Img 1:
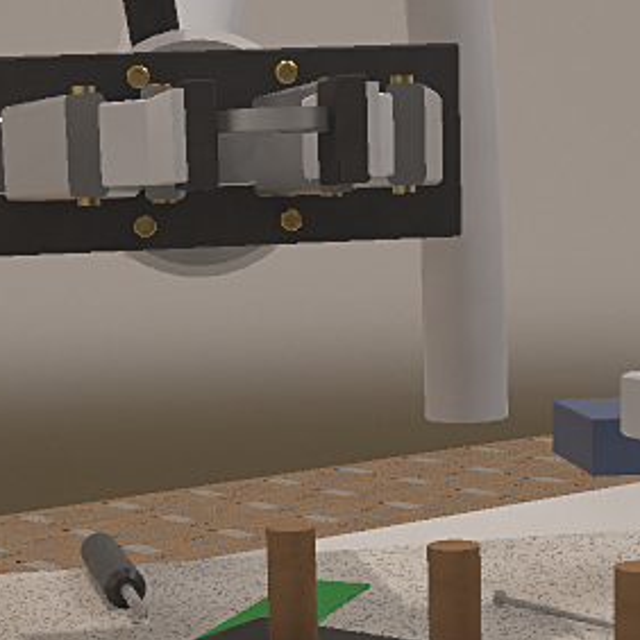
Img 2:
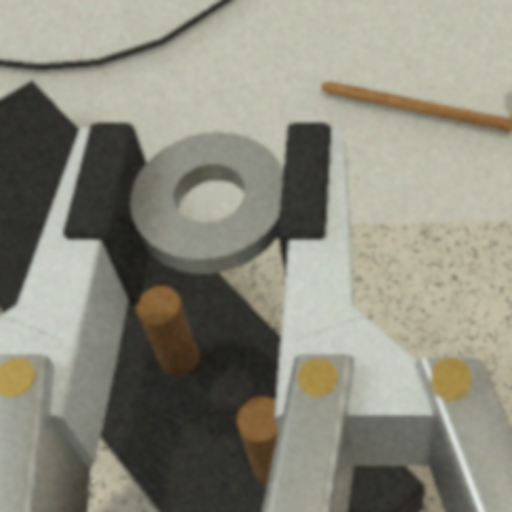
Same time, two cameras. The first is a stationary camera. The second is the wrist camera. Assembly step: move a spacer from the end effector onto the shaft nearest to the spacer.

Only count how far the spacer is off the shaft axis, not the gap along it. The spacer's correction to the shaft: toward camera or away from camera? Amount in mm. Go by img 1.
Away from camera, 1.1 mm.
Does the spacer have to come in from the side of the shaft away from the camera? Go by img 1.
No
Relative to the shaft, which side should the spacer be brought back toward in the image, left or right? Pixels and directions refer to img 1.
Right
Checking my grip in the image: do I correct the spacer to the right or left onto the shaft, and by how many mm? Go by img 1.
Right, 1.4 mm
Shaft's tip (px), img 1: (290, 526)
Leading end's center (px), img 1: (269, 133)
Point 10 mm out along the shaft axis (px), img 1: (288, 475)
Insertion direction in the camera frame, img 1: [0.04, 0.99, 0.16]
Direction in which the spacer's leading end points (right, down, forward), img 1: [0.04, 0.99, 0.16]
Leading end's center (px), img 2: (213, 208)
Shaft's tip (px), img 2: (260, 418)
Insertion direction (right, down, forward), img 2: [0.00, 0.62, 0.79]
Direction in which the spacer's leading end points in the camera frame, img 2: [0.00, 0.62, 0.79]
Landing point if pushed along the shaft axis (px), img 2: (268, 414)
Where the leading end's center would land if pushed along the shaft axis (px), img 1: (283, 528)
